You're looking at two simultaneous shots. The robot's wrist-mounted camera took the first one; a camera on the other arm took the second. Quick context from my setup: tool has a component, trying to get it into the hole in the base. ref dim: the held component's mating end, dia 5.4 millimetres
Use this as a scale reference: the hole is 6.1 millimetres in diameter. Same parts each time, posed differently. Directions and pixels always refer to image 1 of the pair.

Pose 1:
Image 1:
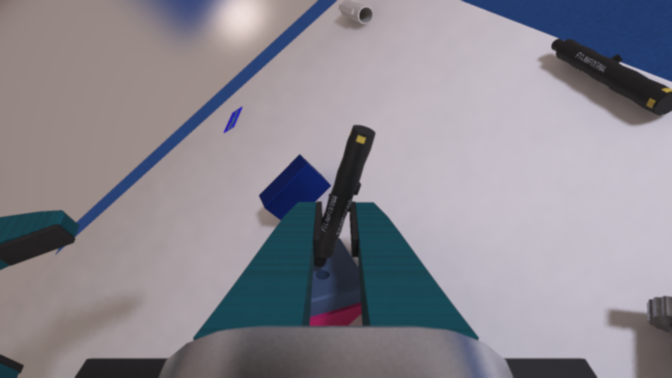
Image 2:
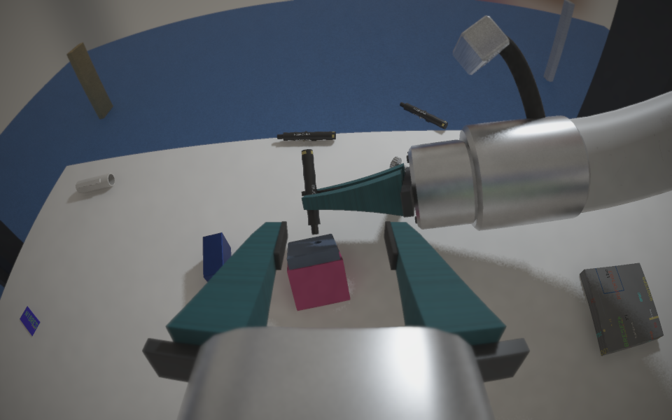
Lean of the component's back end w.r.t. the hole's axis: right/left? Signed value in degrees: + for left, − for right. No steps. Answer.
-16
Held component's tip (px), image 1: (318, 263)
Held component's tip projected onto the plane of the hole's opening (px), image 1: (319, 274)
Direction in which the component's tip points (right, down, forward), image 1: [-0.28, 0.84, 0.47]

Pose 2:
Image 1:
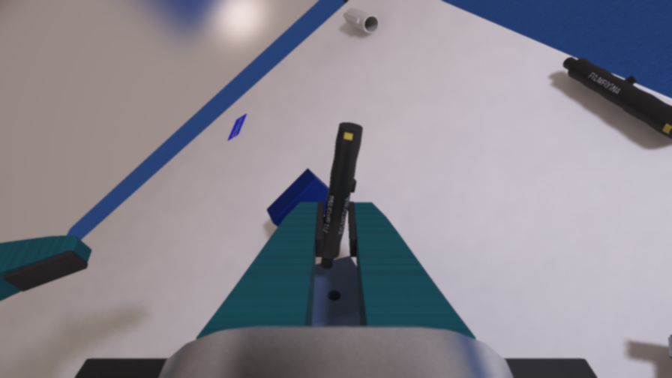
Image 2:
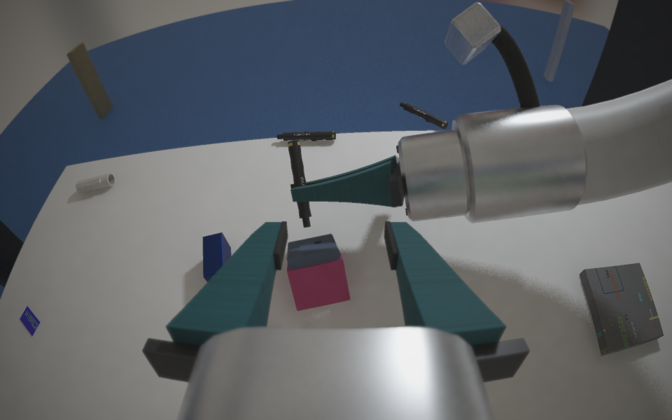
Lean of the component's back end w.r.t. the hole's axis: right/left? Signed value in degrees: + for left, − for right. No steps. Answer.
-9
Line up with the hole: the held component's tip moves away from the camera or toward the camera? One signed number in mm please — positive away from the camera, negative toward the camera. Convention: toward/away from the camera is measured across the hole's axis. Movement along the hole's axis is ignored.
-4.5
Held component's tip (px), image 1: (326, 265)
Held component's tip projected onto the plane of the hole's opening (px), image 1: (326, 288)
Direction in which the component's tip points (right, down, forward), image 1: [-0.15, 0.87, 0.47]

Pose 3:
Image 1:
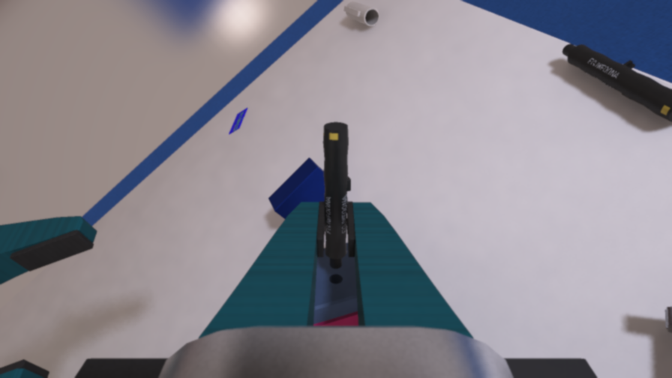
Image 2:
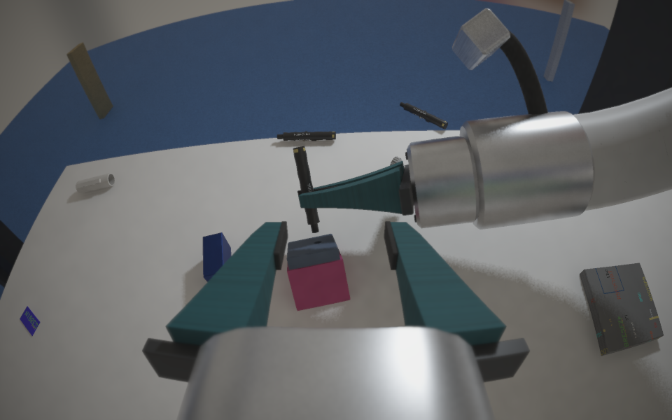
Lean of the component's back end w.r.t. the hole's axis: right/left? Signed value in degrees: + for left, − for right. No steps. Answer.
0
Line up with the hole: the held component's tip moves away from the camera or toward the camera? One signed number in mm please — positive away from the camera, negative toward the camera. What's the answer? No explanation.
0.0
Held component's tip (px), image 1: (335, 264)
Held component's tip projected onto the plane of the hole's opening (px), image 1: (335, 278)
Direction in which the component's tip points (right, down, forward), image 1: [0.00, 0.87, 0.49]

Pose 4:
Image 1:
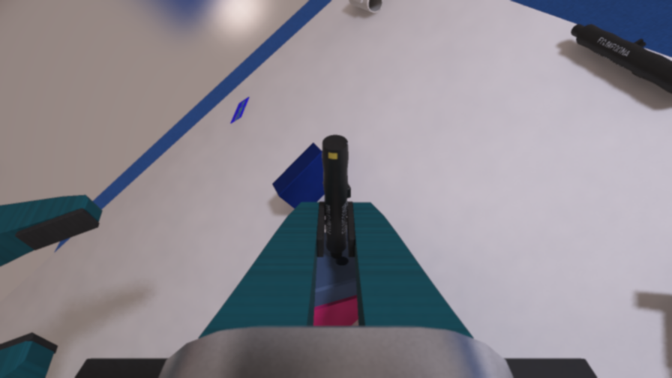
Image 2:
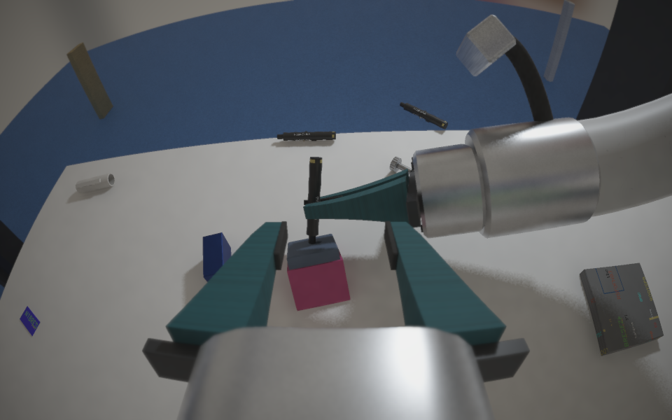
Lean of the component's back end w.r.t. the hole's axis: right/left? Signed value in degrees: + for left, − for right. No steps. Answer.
0
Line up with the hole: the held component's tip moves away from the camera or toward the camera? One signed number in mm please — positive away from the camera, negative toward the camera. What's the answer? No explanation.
-3.6
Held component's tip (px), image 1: (336, 254)
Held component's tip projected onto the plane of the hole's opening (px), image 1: (336, 255)
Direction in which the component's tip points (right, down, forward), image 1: [0.01, 0.71, 0.71]

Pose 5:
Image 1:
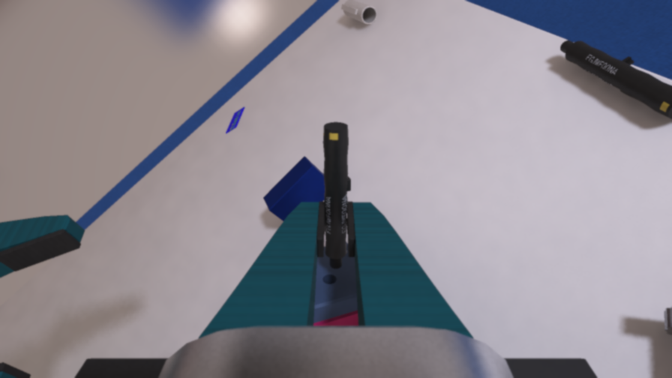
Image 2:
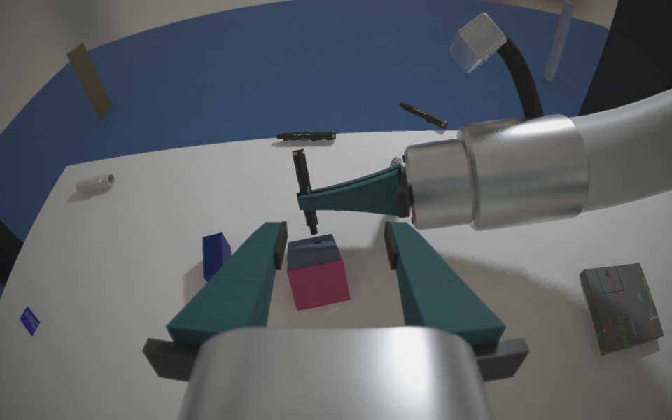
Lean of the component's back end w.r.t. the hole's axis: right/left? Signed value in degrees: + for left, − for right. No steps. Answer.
0
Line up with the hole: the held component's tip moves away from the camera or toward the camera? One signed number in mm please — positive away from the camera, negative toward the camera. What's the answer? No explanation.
-2.1
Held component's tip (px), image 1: (335, 264)
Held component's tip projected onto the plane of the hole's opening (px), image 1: (335, 275)
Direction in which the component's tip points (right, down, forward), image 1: [0.00, 0.87, 0.49]
